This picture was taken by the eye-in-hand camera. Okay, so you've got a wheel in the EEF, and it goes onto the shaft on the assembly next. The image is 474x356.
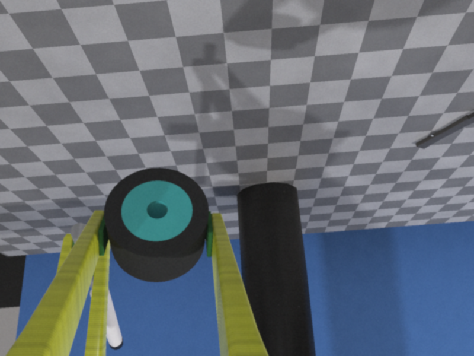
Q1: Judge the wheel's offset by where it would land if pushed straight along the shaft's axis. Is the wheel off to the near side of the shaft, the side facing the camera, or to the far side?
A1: near

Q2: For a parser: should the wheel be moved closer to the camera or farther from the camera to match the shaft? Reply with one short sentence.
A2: It should be moved farther from the camera.

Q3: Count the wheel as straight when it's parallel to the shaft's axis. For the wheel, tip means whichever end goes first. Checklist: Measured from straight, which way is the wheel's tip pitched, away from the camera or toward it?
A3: The tip is pitched 3° toward the camera.

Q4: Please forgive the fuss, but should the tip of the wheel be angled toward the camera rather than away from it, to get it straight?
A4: No

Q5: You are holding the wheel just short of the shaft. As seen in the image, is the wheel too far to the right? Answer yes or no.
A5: Yes

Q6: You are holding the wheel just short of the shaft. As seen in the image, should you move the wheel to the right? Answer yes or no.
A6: No
